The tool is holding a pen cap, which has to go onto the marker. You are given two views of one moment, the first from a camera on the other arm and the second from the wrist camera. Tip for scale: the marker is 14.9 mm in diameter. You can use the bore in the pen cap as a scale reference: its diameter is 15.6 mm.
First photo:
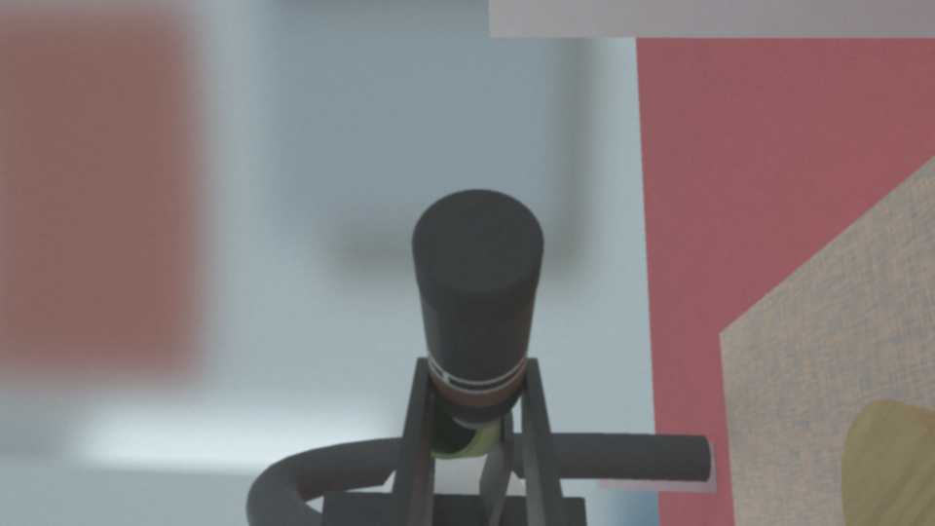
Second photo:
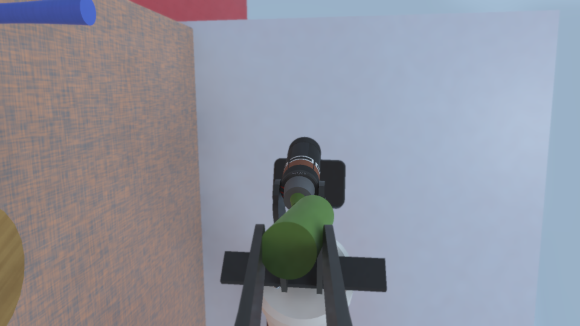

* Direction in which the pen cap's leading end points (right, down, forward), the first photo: [-0.13, -0.25, -0.96]
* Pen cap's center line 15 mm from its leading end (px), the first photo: [454, 423]
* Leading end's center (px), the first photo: [445, 420]
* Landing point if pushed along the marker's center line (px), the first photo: [444, 407]
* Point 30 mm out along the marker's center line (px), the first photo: [476, 452]
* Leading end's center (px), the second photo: [313, 215]
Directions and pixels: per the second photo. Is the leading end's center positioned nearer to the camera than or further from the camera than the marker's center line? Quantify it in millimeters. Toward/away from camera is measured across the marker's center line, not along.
1 mm nearer
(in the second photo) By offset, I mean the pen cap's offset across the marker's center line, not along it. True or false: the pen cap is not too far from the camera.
True
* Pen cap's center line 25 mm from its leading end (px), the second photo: [303, 228]
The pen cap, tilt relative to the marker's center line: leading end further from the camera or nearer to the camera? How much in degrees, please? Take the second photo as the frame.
17.2° further
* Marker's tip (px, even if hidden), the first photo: [477, 411]
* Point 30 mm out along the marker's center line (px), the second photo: [291, 244]
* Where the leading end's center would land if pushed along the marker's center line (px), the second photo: [313, 206]
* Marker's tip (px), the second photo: [297, 207]
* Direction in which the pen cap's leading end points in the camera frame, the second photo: [0.19, -0.08, 0.98]
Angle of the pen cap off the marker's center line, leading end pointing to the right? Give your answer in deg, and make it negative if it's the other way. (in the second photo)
8.0
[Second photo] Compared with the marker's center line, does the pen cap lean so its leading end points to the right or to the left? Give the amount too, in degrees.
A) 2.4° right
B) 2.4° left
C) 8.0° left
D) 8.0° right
D
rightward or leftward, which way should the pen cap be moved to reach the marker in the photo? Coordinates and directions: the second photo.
leftward
